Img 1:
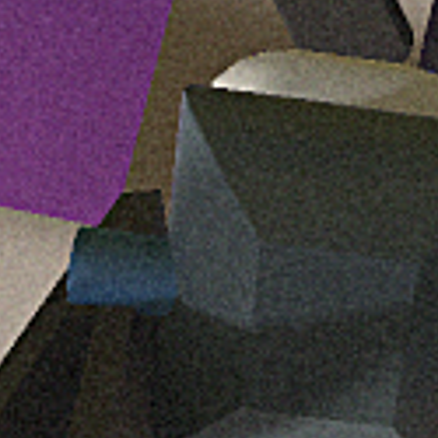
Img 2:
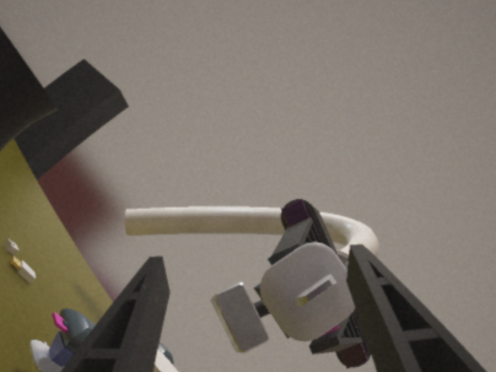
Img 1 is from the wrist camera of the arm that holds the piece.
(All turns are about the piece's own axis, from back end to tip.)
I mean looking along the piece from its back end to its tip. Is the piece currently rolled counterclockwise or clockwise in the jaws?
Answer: clockwise

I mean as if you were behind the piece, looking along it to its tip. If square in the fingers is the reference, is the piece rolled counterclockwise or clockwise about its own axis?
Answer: clockwise

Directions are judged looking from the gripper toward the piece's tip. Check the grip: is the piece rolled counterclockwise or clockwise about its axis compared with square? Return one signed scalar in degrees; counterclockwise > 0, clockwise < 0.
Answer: -11.5

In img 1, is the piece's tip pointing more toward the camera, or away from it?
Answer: away
